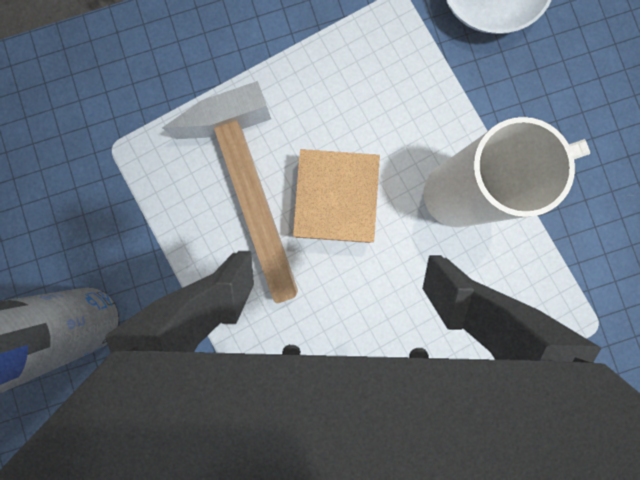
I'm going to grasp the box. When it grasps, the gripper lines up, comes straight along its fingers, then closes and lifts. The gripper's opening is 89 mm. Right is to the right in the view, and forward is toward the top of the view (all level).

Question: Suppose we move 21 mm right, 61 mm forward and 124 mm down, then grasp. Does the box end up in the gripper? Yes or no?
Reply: No
